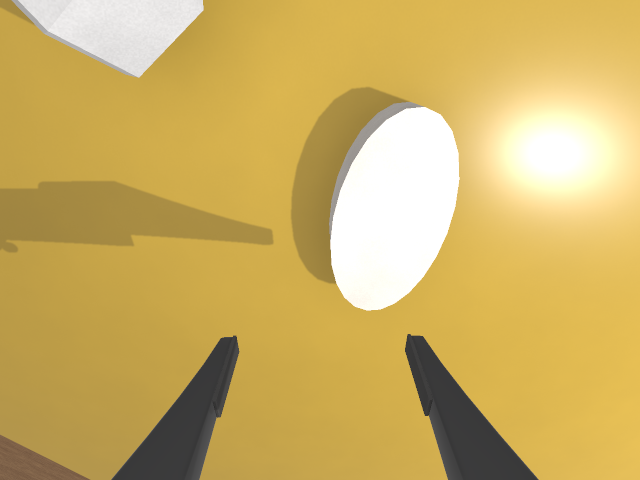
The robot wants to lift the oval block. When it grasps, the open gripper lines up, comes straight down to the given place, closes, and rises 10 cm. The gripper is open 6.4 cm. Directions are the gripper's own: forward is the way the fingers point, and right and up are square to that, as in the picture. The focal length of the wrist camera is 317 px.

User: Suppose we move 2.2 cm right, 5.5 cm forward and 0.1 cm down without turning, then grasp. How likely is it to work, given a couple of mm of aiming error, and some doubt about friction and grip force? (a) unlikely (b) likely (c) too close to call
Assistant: c
